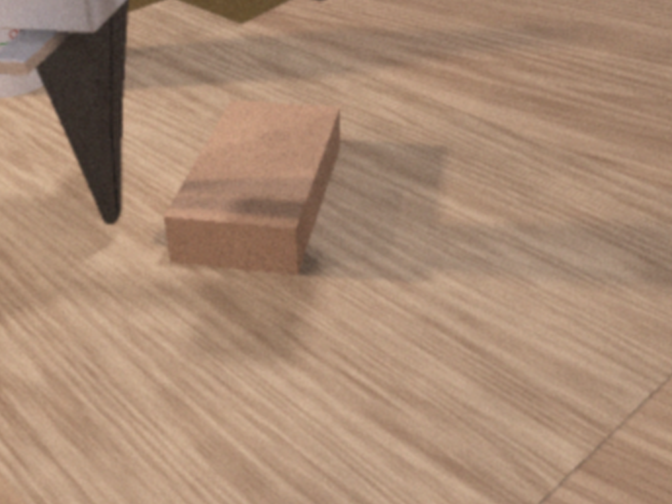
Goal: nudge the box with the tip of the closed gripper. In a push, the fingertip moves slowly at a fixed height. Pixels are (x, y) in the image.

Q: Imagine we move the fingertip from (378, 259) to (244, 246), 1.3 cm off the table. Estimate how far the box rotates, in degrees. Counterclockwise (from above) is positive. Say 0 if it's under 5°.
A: -19

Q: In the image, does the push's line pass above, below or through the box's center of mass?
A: Below it

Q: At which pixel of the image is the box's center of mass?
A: (260, 179)

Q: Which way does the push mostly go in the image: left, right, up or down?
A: left
